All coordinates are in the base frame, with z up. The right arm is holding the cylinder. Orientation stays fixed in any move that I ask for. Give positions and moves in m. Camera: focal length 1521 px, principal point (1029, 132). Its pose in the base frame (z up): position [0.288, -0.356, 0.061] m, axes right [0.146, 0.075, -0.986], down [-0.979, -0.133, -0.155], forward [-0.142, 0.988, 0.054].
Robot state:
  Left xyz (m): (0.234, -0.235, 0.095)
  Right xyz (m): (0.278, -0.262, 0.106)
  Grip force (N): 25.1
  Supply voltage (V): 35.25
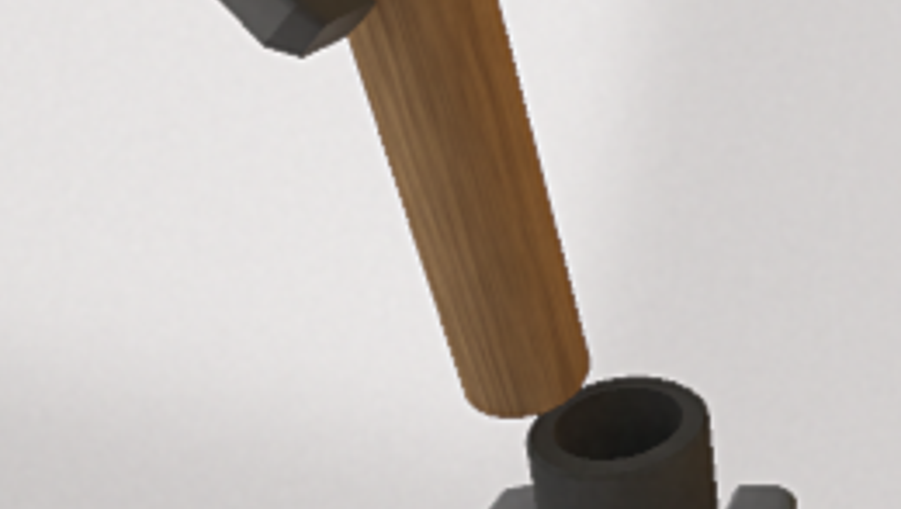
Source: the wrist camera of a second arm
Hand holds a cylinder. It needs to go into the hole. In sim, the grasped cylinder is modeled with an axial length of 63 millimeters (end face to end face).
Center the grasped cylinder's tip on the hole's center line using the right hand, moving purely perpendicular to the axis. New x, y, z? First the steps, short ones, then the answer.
Now at (0.278, -0.262, 0.106)
Move by (0.001, -0.001, -0.007)
x: 0.278 + 0.001 = 0.279
y: -0.262 - 0.001 = -0.263
z: 0.106 - 0.007 = 0.099
Answer: (0.279, -0.263, 0.099)
